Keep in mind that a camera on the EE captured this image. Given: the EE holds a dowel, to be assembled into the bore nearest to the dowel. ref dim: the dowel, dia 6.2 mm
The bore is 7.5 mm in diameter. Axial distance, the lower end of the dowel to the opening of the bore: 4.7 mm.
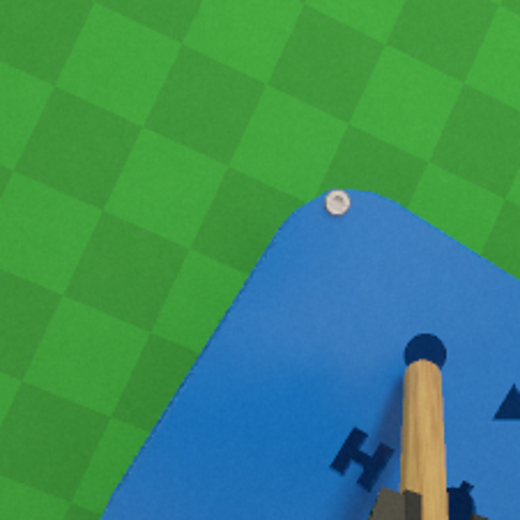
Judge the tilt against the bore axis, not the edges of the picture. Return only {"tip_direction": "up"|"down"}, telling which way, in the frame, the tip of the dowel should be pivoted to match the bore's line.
{"tip_direction": "down"}
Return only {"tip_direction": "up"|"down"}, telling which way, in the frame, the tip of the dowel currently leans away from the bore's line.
{"tip_direction": "up"}
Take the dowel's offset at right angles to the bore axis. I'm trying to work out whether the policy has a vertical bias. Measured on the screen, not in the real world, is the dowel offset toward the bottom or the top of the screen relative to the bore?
Bottom
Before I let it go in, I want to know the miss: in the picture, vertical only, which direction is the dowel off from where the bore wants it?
Down
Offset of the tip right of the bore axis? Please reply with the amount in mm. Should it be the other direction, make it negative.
-1
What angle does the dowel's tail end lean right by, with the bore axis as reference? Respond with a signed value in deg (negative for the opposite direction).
-9
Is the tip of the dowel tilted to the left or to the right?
The tip is tilted to the right.
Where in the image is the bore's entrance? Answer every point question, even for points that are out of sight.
(425, 355)
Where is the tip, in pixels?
(422, 375)
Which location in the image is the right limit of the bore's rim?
(446, 354)
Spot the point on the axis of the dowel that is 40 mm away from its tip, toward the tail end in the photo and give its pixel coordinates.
(423, 508)
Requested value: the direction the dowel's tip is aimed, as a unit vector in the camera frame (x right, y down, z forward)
[0.00, -0.29, 0.96]
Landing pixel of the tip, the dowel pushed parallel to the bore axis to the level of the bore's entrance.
(417, 371)
